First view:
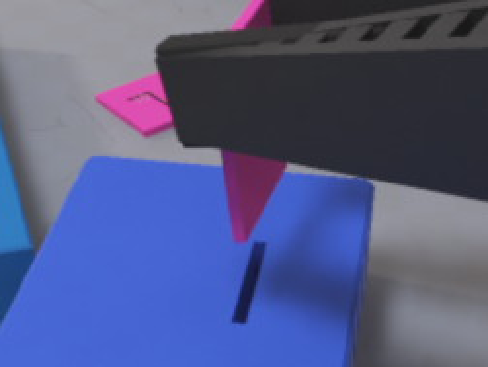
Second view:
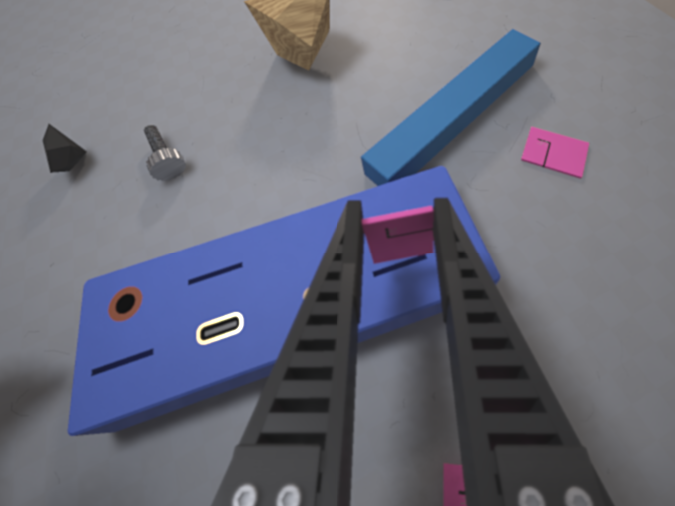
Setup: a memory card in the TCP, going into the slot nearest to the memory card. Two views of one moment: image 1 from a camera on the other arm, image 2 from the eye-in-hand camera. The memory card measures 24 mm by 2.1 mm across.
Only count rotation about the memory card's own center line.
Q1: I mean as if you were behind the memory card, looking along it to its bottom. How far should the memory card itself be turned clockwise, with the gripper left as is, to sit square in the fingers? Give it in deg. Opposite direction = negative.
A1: 9
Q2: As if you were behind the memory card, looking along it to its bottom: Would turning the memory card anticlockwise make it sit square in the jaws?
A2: no
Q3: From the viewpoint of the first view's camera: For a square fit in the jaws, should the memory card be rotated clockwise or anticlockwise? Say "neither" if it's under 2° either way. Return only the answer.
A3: clockwise
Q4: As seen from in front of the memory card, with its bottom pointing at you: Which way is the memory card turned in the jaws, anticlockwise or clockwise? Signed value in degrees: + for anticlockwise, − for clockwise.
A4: -9
